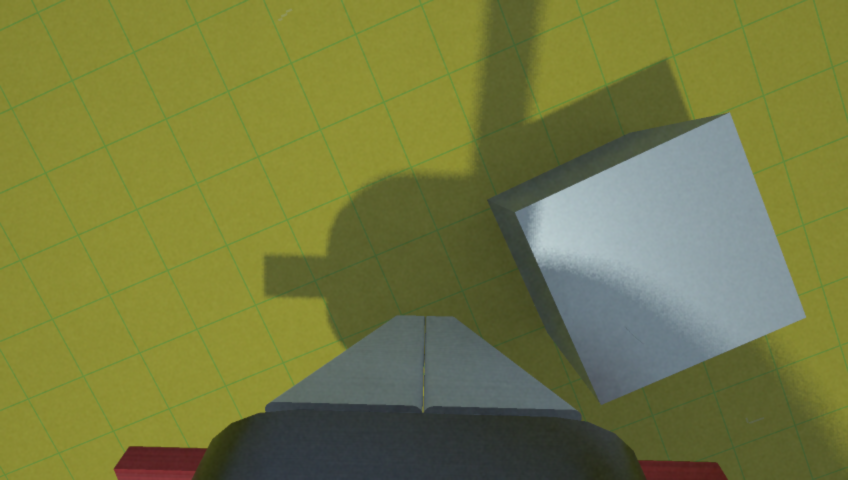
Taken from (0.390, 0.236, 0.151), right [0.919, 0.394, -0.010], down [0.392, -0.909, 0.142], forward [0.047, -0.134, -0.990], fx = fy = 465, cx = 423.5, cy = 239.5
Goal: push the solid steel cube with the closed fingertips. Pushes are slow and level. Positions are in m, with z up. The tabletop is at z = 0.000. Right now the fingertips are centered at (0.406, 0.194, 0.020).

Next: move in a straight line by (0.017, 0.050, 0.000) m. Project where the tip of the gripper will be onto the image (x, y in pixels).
(550, 195)

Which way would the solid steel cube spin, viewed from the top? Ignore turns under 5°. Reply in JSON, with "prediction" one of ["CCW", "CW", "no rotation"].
{"prediction": "CW"}
